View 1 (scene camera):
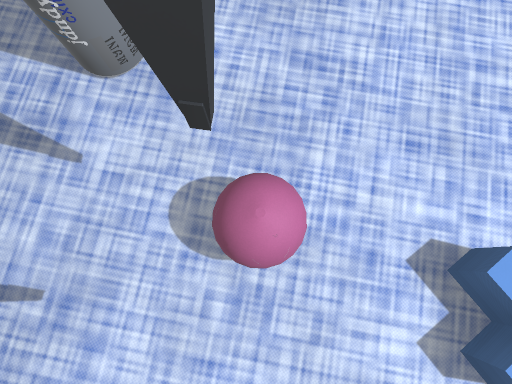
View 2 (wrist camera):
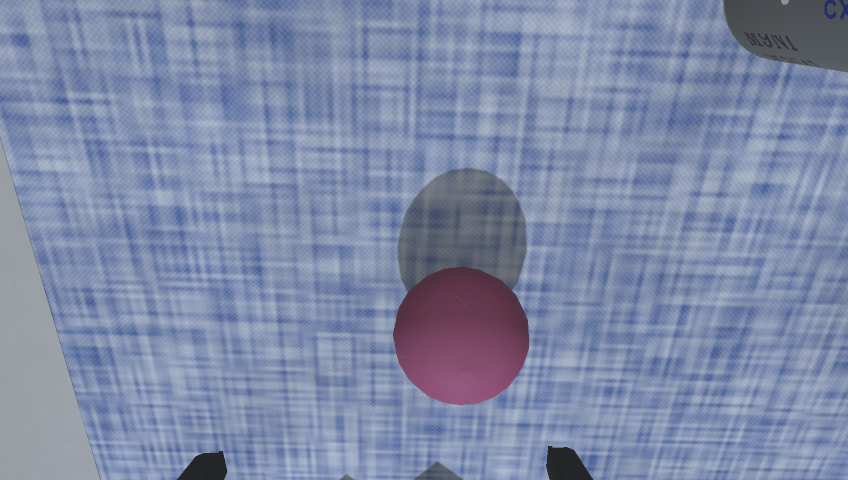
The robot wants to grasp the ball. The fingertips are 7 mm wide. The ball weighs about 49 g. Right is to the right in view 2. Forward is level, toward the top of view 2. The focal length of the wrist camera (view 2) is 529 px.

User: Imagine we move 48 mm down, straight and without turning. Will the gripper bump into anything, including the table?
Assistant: No.

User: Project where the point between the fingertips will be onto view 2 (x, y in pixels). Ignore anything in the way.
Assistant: [395, 341]

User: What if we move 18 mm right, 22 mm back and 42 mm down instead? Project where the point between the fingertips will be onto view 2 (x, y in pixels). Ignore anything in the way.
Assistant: [450, 409]

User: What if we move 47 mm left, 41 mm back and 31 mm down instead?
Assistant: [249, 479]

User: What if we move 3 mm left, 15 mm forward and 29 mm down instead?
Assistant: [379, 336]

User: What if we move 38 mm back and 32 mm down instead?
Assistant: [395, 467]
